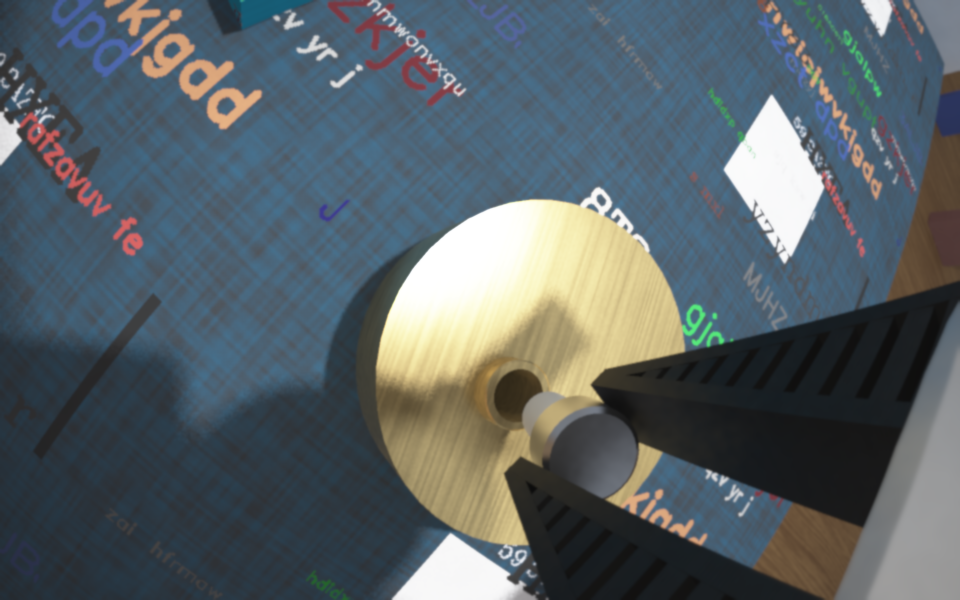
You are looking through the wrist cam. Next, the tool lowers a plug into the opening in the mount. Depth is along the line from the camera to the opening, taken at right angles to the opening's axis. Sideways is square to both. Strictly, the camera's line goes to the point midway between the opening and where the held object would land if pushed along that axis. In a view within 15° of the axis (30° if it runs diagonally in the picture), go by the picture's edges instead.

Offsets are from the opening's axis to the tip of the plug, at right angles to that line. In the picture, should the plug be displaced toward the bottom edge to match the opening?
No
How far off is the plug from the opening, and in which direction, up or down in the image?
2.1 mm down
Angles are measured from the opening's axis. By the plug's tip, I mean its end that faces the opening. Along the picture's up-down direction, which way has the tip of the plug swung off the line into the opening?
Upward
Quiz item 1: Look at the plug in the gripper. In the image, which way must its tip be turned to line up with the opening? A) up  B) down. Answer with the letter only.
B
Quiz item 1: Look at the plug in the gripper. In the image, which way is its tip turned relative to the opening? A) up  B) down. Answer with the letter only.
A
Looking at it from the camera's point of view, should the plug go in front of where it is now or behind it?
front
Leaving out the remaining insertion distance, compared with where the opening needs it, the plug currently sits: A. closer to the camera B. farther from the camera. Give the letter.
B
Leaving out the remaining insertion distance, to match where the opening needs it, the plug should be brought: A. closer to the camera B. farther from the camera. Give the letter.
A
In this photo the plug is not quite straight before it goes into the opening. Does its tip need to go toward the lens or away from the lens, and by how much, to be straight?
Toward the lens, 12.1°
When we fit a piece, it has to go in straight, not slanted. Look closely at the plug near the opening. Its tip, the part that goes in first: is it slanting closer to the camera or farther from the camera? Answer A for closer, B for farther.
B
